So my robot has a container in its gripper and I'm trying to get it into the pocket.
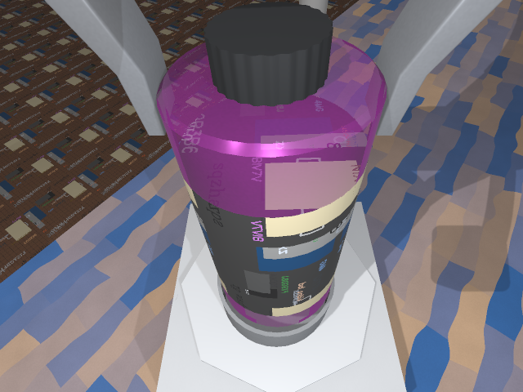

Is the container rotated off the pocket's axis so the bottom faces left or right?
right
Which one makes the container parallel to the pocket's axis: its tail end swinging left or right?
right
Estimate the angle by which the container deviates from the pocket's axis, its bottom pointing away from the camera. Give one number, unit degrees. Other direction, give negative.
-2
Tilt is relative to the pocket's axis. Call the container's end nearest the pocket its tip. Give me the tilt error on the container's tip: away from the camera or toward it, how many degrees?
Toward the camera, 2°
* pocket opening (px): (275, 274)
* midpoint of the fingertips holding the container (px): (270, 115)
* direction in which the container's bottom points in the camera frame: [0.05, 0.63, 0.77]
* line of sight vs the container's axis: 26°
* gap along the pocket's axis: 4.2 mm
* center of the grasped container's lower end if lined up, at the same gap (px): (275, 271)
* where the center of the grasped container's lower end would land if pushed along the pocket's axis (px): (276, 274)
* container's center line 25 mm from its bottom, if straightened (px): (276, 250)
